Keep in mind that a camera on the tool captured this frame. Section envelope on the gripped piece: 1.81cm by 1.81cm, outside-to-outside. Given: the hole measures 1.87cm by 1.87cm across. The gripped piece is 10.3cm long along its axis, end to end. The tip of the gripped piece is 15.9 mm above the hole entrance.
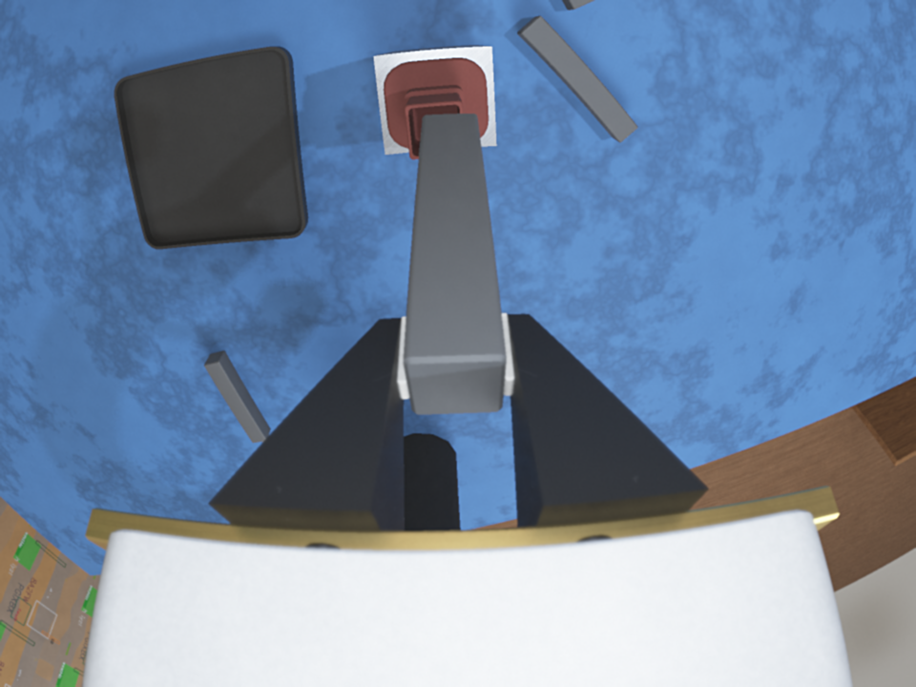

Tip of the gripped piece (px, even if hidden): [450, 137]
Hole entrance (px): [435, 130]
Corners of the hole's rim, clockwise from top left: [407, 108], [459, 104], [462, 152], [412, 156]
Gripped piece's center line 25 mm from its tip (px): [451, 173]
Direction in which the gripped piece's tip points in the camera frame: [-0.02, -0.77, 0.64]
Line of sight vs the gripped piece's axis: 26 deg
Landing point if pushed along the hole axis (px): [449, 128]

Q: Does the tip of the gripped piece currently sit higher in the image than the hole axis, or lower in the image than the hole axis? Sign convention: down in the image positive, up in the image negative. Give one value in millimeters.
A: -0.6

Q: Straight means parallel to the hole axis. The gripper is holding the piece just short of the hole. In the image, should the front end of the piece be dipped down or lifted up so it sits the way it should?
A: down

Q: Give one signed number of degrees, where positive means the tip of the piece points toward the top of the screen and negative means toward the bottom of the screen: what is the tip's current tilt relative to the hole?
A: 15

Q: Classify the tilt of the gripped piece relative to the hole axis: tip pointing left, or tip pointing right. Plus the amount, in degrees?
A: 1 deg right

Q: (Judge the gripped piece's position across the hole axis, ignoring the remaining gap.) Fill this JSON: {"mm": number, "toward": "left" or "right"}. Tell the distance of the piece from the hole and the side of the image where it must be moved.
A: {"mm": 5.2, "toward": "left"}

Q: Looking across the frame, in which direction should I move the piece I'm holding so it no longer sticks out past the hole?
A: To the left.
